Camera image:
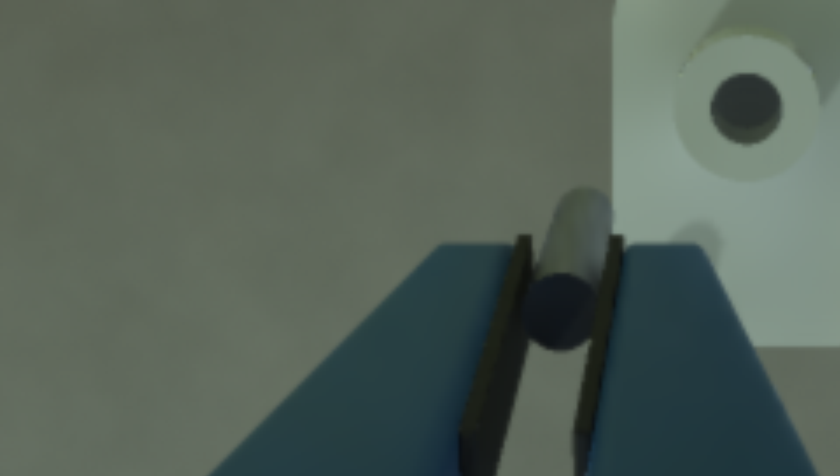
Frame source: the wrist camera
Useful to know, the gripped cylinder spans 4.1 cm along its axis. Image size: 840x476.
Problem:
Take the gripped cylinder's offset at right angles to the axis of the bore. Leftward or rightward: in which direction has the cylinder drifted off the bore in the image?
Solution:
Leftward
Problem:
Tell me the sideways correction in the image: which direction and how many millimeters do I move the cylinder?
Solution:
Right, 15.2 mm
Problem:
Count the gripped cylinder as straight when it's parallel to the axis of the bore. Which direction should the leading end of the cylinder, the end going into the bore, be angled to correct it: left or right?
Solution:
right
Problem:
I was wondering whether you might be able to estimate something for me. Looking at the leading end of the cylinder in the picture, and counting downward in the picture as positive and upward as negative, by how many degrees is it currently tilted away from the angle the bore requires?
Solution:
+1.8°
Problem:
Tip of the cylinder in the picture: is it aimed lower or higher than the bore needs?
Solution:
lower
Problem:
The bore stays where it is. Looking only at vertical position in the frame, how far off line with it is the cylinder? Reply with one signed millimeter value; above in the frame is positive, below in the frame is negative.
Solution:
-9.1 mm
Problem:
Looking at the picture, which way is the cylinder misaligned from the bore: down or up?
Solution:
Down
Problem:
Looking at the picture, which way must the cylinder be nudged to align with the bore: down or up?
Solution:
Up
